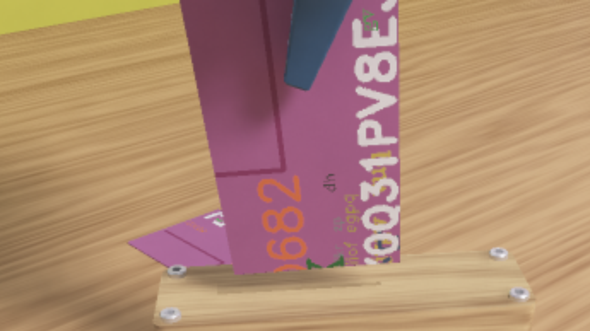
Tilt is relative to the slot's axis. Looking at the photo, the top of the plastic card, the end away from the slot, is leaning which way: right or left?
left
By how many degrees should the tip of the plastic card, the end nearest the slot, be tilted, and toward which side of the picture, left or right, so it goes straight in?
3° to the left
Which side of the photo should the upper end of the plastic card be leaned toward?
The right.
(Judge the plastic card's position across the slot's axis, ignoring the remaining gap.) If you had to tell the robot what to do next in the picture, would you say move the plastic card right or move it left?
I'd say move it left.
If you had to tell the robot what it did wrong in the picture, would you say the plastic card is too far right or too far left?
I'd say it's too far right.
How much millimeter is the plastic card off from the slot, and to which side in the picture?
6.4 mm to the right
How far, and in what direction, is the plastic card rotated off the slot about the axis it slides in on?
2 degrees clockwise
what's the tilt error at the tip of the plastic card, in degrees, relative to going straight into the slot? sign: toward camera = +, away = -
-9°
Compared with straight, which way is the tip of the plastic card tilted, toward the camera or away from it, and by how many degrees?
Away from the camera, 9°
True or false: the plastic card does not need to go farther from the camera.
False
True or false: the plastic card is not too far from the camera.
True
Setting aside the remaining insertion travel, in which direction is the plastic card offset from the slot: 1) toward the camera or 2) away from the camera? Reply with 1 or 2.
1
